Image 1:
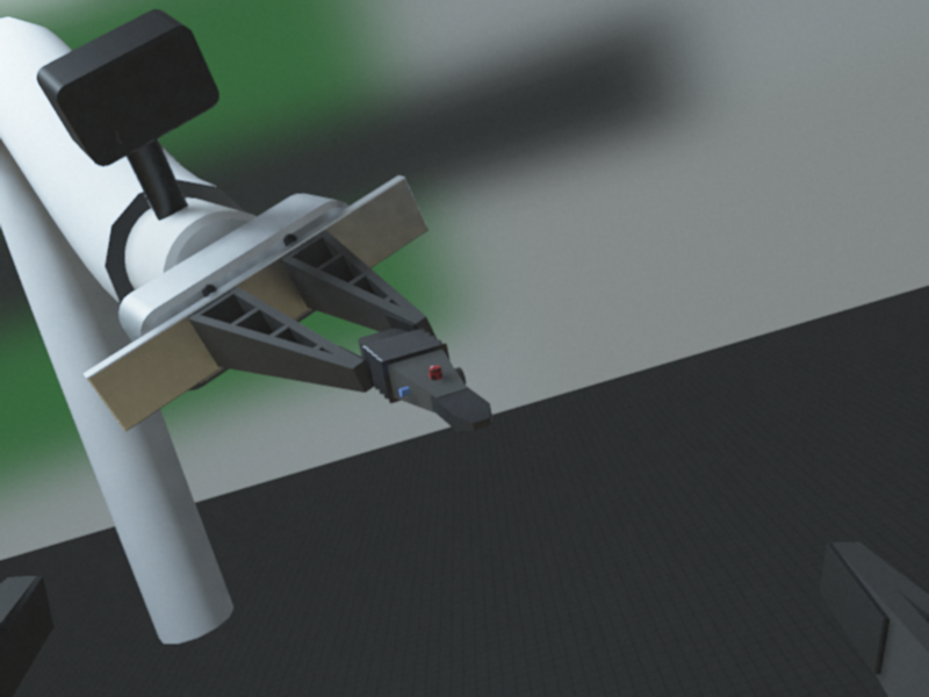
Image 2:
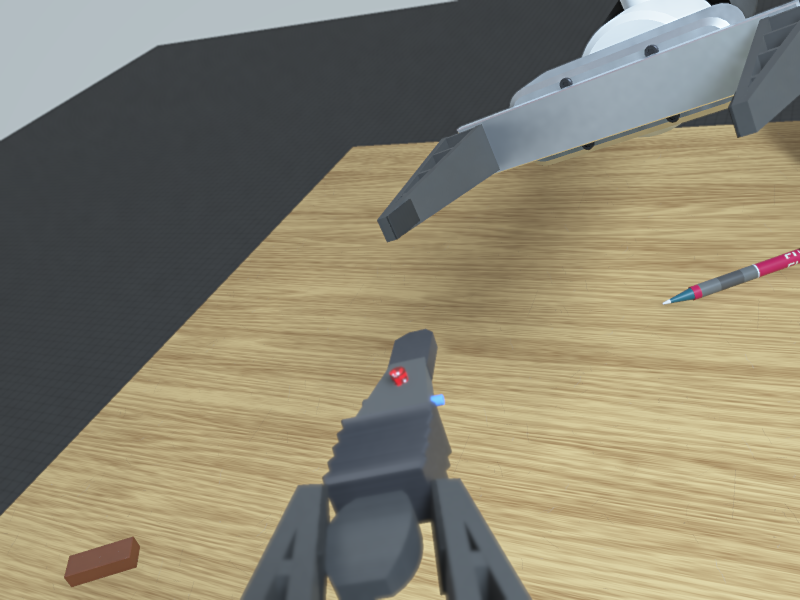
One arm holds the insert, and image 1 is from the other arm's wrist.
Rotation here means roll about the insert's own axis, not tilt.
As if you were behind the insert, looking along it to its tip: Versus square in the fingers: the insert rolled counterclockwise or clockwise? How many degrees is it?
17° counterclockwise
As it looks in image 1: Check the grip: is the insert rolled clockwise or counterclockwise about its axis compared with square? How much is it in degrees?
17° clockwise
